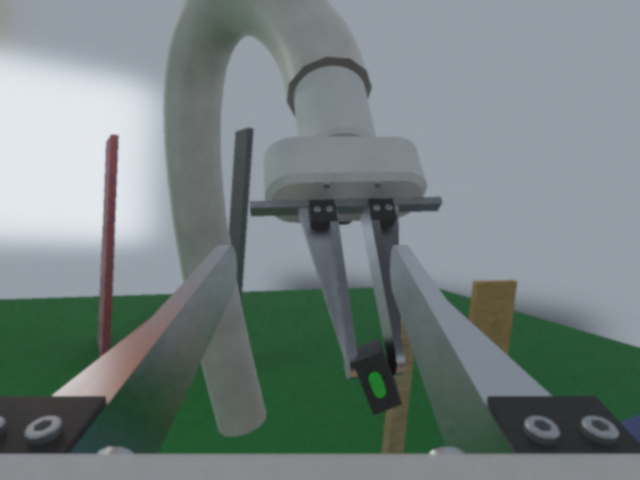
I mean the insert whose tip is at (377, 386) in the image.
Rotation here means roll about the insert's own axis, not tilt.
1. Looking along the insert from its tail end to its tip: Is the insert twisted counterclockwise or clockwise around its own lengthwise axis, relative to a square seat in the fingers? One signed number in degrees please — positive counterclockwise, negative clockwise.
-18.9

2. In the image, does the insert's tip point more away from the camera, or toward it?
toward
